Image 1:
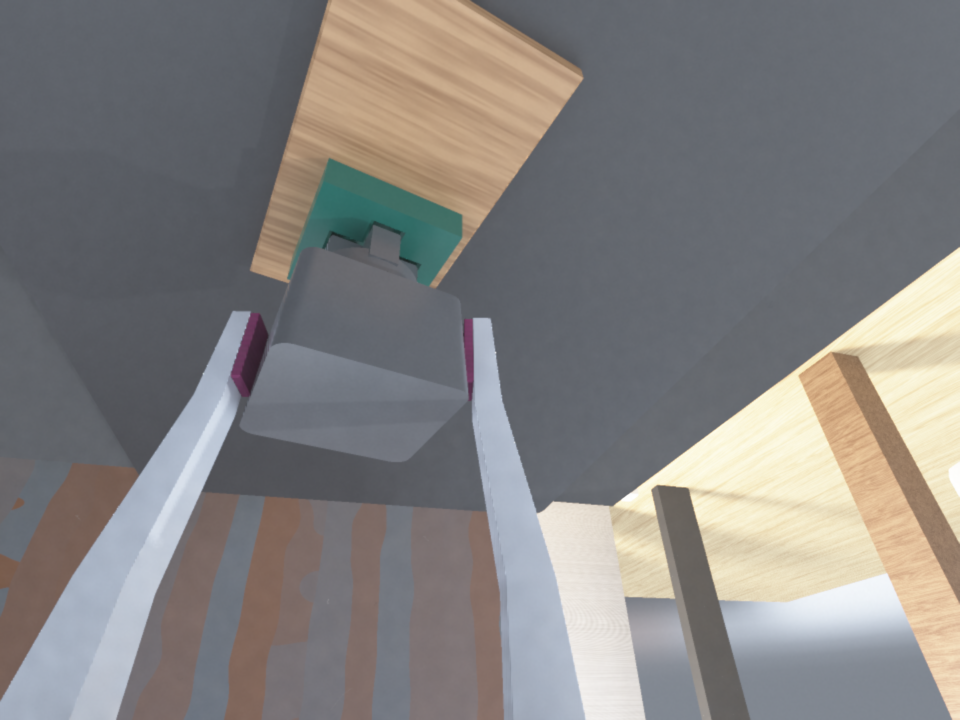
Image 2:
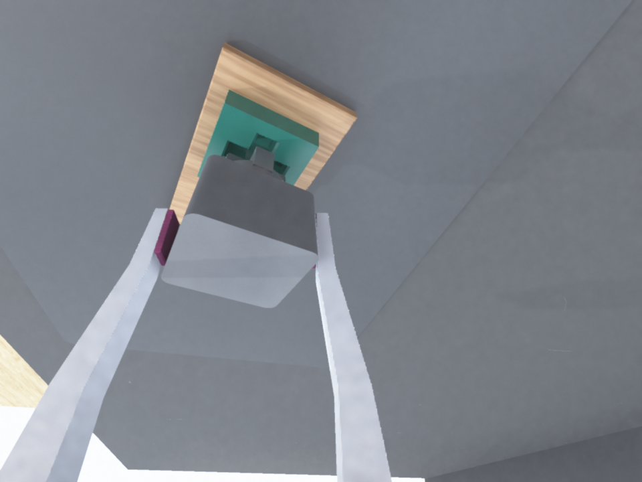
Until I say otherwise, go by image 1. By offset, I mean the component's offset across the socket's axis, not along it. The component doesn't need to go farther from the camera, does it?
Yes, it does.

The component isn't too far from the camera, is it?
No, it isn't.

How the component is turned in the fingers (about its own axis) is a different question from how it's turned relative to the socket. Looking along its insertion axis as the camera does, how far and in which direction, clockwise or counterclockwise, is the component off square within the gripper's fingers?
It's 25.9° clockwise off square in the fingers.

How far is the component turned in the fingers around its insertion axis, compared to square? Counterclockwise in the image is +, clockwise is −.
-25.9°
